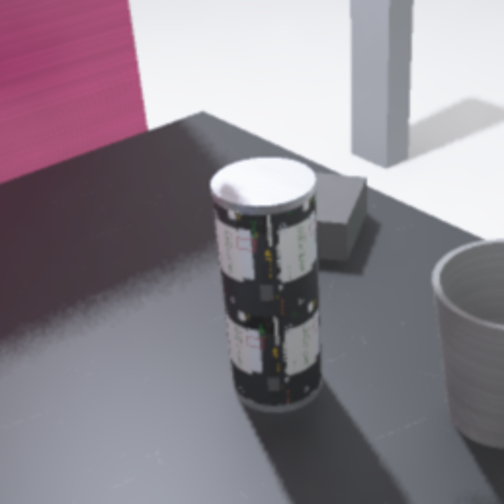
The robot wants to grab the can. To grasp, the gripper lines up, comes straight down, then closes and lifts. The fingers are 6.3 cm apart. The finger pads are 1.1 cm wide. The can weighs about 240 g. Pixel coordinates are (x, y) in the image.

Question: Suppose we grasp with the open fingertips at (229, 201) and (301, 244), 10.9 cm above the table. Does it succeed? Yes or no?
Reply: Yes
